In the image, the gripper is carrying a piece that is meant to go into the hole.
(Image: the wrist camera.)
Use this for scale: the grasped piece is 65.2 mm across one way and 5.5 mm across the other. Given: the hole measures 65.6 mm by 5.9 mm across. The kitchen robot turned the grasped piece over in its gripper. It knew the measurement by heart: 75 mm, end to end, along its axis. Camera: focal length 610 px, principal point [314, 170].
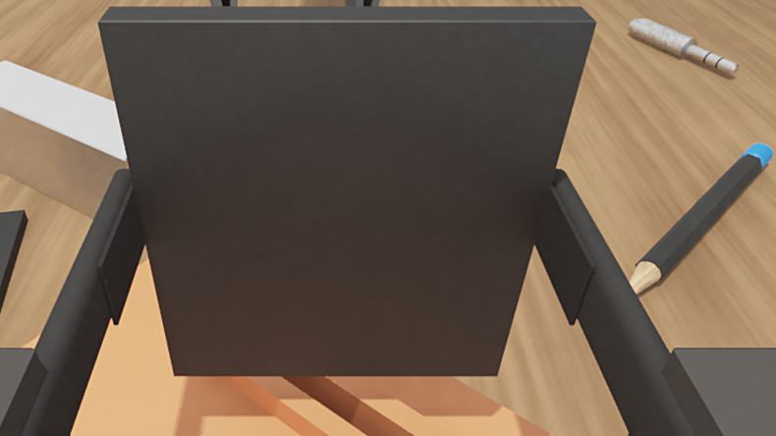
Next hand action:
Twist the piece 38° clockwise, as seen from its top. Shift the piece 0.5 mm to the right and 1.4 mm nearer to the camera. Then push it straight in.
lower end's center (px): [335, 365]
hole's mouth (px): [336, 398]
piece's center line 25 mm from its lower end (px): [337, 278]
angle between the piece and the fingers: 90°
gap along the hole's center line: 9.2 mm
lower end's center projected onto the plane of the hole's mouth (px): [334, 392]
